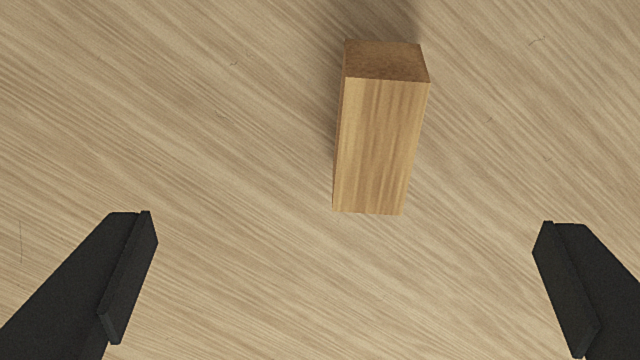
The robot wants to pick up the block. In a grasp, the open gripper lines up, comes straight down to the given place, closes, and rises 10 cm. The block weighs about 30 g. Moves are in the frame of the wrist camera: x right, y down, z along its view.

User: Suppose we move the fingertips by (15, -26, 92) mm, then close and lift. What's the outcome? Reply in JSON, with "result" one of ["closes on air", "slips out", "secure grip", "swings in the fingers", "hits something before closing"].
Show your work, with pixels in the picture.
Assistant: Open fingertips: (271, 138) and (476, 142)
Their height above the table: 18 mm
Way in: clear.
The fingers overlap it by 12 mm from their tips.
Width at the pads: 27 mm
Once gripped, the pads press on it head-on.
Weight: about 30 g
Center of mass: (374, 130), 3 mm horizontally from the middle of where it's gripped
The pads can hold that.
Answer: {"result": "secure grip"}

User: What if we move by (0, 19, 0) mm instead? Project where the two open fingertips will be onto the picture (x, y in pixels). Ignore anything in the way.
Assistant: (155, 317) and (536, 328)

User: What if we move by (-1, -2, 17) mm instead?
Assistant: (175, 211) and (503, 219)

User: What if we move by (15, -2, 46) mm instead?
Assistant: (256, 204) and (523, 210)

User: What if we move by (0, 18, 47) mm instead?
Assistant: (205, 272) and (470, 279)

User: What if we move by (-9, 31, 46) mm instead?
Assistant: (175, 316) and (442, 324)

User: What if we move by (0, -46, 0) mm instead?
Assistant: (155, 7) and (536, 13)

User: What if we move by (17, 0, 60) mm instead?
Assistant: (265, 210) and (509, 216)
